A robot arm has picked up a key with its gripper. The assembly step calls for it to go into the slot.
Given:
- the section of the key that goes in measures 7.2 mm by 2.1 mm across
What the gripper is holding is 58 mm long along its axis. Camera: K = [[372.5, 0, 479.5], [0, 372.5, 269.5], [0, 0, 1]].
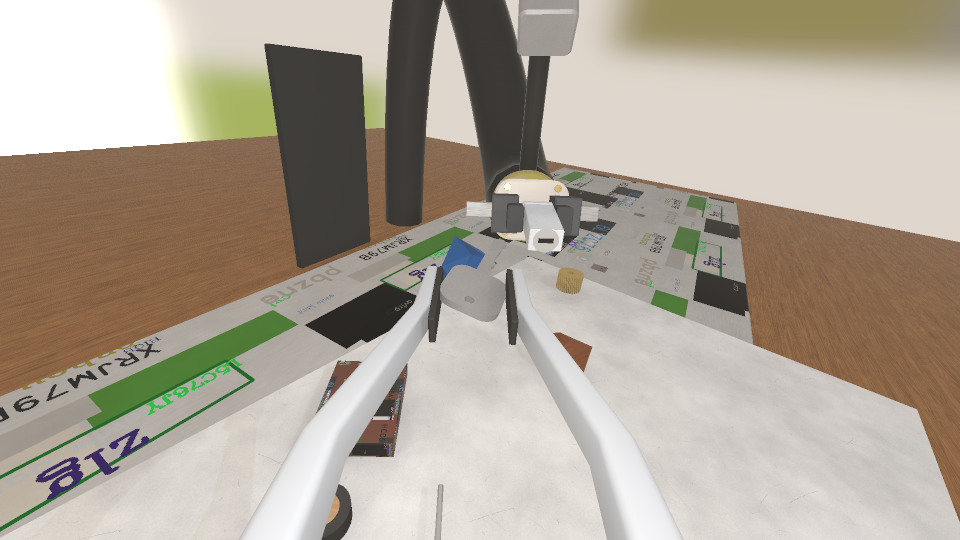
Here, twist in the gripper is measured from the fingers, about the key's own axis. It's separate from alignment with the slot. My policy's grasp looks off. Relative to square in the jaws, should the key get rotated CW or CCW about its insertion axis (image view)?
CCW
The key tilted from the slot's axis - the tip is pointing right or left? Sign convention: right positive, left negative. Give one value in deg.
+16
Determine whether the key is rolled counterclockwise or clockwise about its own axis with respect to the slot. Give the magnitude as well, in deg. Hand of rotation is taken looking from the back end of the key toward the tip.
clockwise, 16 deg
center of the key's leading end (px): (501, 241)
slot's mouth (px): (545, 240)
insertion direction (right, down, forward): [0.01, -0.52, 0.85]
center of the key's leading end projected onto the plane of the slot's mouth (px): (501, 240)
